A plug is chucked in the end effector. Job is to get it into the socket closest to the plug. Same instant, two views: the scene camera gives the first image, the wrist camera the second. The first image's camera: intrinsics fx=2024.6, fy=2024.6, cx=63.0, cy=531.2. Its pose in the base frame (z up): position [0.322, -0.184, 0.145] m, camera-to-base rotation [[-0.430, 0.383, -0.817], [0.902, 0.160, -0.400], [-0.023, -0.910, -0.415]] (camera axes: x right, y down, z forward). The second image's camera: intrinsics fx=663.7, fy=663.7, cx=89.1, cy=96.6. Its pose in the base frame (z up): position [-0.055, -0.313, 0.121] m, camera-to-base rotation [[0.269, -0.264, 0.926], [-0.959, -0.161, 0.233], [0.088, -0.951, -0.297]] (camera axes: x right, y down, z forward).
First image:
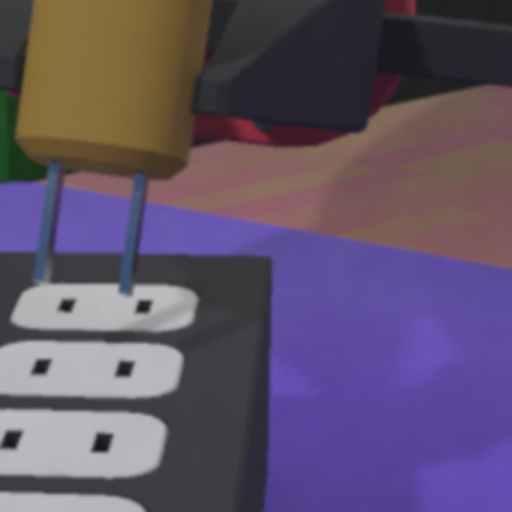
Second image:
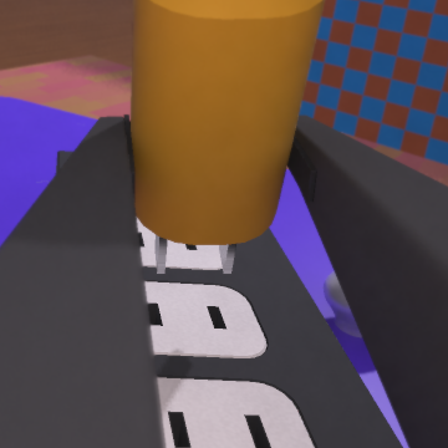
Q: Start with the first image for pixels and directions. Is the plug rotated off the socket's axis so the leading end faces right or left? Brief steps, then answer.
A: Leading end at [83, 290]
30 mm back along its center line: [111, 87]
If it were straight, that would be at [79, 88]
The difference has a component of 32.9 px right
At about 6.92 px/mm, that's 32.9 / 6.92 = 4.8 mm
Its rear end leans asin(4.8 / 30) = 9° that way, so its leading end points left
Answer: left

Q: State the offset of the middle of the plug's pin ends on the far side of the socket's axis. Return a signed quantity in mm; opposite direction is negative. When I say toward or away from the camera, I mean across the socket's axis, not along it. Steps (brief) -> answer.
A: The first image: leading end at [83, 290], socket at [83, 367]
The second image: leading end at [192, 261], socket at [185, 315]
Let g be the gap along the axis, d the offset away from the first image's camera, and s the offset to the right in the first image
s ≈ 0.2 mm
In the first image it looks 11.4 mm out along the axis: 0.94 g + 0.34 d = 11.4
In the second image it looks 10.2 mm out along the axis: 0.83 g - 0.52 d - 0.22 s = 10.2
Solving: g = 12.2 mm, d = -0.2 mm
Answer: -0.2

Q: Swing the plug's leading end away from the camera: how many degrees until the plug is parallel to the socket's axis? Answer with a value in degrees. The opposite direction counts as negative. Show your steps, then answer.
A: If it were straight, the plug would be seen about 72° from end-on
It's seen about 92° from end-on
Its rear end leans 92 - 72 = 20° away from the camera, so its leading end points toward the camera
Answer: +20

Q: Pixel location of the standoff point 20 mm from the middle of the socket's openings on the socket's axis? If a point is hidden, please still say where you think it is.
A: [80, 239]

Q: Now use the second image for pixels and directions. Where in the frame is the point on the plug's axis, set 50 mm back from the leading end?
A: [217, 48]

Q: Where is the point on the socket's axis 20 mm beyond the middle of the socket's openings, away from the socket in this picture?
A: [199, 226]

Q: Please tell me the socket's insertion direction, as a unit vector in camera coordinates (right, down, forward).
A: [-0.09, 0.95, 0.30]

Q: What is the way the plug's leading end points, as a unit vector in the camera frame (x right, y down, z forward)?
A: [0.02, 0.79, 0.62]

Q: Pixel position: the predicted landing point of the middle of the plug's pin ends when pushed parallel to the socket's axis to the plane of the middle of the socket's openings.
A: [184, 314]

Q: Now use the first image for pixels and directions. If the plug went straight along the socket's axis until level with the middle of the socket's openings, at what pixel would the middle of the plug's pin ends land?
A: [84, 368]
